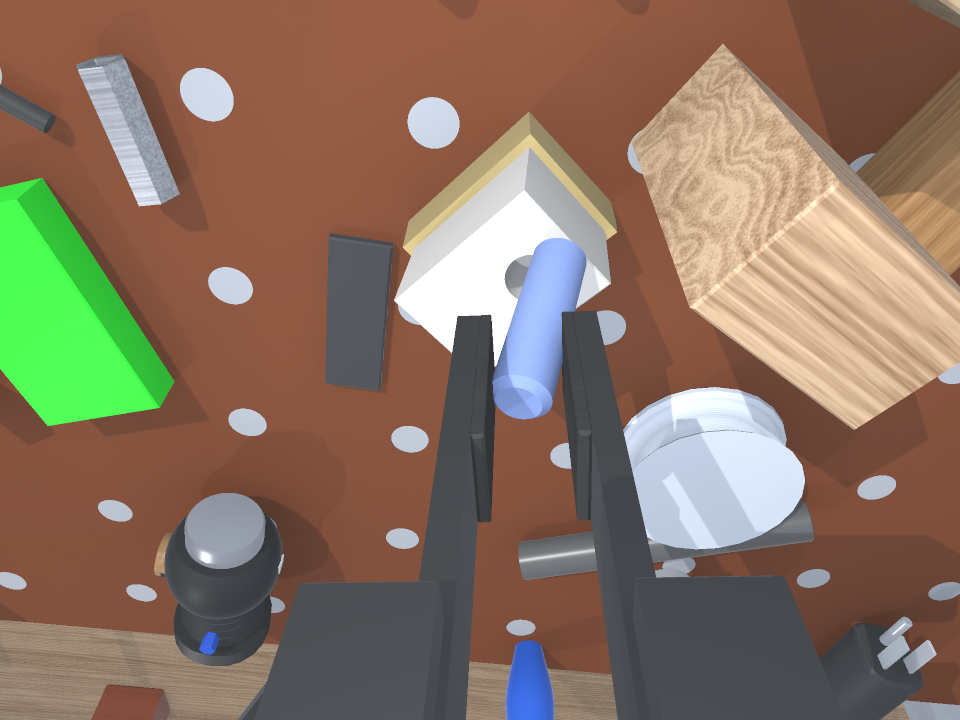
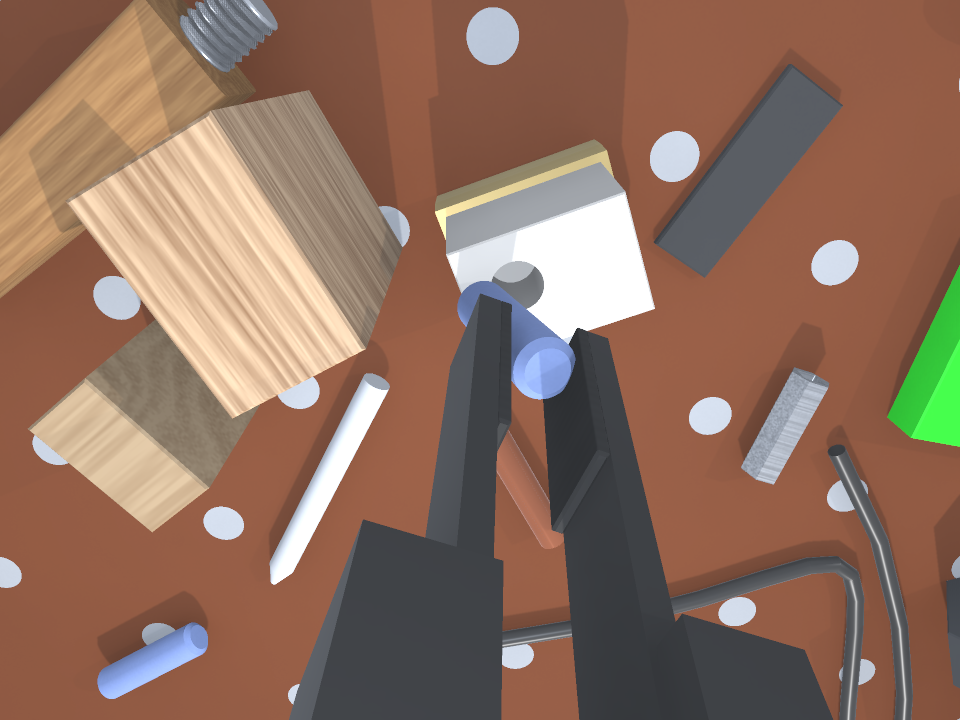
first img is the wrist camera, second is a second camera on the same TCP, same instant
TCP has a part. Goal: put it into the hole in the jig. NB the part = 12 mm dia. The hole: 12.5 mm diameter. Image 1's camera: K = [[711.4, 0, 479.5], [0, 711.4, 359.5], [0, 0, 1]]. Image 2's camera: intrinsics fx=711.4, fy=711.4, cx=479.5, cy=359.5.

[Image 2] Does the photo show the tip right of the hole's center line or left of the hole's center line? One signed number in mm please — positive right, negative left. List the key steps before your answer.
Tip at (480, 304), hole at (517, 286)
Gap along the axis ≈ 1.3 mm
Pushed straight in, it lands at (480, 301)
Its miss has a component of 39.2 px left
Scale that way ≈ 4.28 px/mm
Offset = 39.2 / 4.28 = 9.2 mm
Answer: -9.2
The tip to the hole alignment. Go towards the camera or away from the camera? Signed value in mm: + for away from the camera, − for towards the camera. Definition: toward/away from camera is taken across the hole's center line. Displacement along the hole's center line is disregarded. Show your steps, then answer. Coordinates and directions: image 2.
Image 2: tip at (480, 304), hole at (517, 286)
Image 1: tip at (560, 255), hole at (531, 279)
Let g be the gap along the axis, d the offset away from image 2's camera, and s the offset to the right in image 2
s ≈ -9.1 mm
In image 2 it looks 2.1 mm out along the axis: 0.39 g + 0.92 d + 0.07 s = 2.1
In image 1 it looks -5.7 mm out along the axis: 0.47 g - 0.72 d + 0.51 s = -5.7
Solving: g = 1.4 mm, d = 2.4 mm
Answer: -2.4
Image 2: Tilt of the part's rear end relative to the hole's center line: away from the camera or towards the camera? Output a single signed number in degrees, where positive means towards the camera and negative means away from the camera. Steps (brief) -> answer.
Tip at (480, 304)
30 mm back along its center line: (522, 345)
If it were straight, that would be at (487, 365)
The difference has a component of 11.4 px towards the camera
At about 4.51 px/mm, that's 11.4 / 4.51 = 2.5 mm
Its rear end leans asin(2.5 / 30) = 5° that way, so its tip points away from the camera
Answer: 5
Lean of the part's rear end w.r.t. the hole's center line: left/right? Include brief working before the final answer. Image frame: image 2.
Tip at (480, 304)
30 mm back along its center line: (522, 345)
If it were straight, that would be at (487, 365)
The difference has a component of 38.0 px right
At about 5.12 px/mm, that's 38.0 / 5.12 = 7.4 mm
Its rear end leans asin(7.4 / 30) = 14° that way, so its tip points left
Answer: Right
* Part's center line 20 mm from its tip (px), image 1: (543, 315)
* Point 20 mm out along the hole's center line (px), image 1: (528, 324)
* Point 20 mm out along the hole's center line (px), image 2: (525, 322)
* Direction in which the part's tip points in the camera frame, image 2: [-0.27, -0.34, 0.90]
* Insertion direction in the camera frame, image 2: [-0.04, -0.47, 0.88]
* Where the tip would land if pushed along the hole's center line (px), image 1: (560, 252)
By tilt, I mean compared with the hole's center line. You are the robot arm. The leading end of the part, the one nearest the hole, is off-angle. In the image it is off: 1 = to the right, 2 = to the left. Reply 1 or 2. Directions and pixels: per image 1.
1
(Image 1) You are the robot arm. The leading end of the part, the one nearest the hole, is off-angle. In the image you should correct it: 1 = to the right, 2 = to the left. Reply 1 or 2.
2
